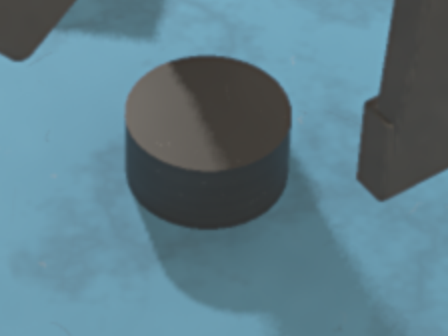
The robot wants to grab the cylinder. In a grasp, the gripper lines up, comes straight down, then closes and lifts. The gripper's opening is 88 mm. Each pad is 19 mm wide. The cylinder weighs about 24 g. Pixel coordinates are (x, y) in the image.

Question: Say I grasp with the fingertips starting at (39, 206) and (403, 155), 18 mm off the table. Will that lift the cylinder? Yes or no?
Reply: No
